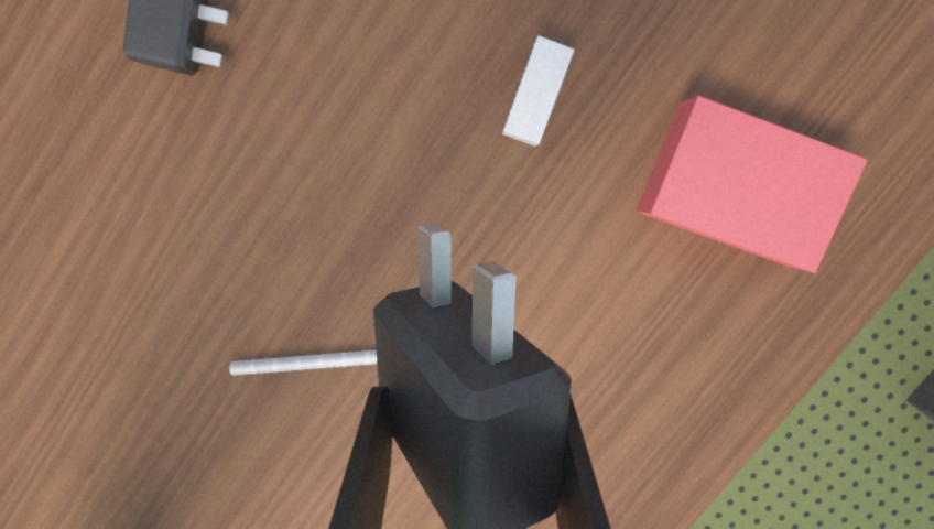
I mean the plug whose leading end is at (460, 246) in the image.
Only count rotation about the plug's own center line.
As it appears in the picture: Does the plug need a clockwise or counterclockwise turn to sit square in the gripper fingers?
clockwise
